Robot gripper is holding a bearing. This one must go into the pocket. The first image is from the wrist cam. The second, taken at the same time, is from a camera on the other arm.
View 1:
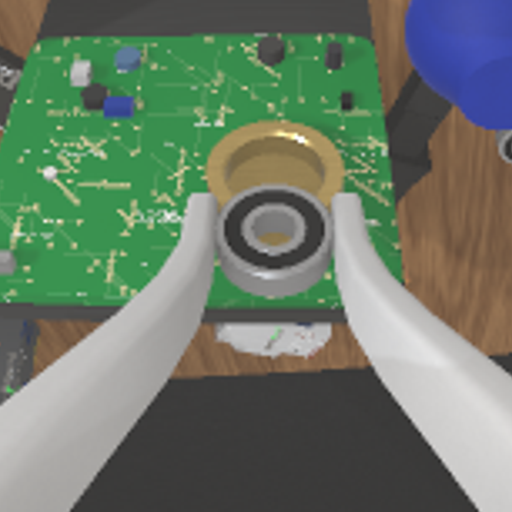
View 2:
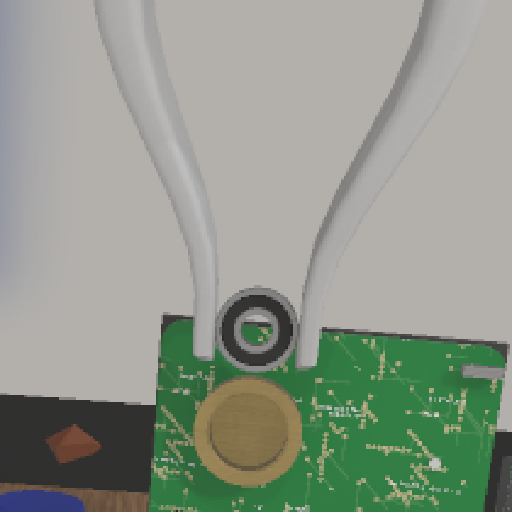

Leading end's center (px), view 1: (274, 249)
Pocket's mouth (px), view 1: (274, 169)
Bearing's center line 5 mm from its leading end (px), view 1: (274, 232)
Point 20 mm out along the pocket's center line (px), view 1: (275, 99)
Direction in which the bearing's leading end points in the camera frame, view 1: [0.00, 0.69, 0.73]
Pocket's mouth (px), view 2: (247, 433)
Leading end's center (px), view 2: (257, 328)
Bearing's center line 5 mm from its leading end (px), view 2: (256, 330)
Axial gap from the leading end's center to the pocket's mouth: 10.7 mm
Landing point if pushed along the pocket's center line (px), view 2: (258, 324)
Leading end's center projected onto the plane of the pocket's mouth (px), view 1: (274, 283)

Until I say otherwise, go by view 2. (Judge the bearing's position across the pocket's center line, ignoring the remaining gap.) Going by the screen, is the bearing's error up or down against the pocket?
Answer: The error is up on the screen.

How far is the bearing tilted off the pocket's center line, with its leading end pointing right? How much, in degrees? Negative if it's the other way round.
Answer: 0
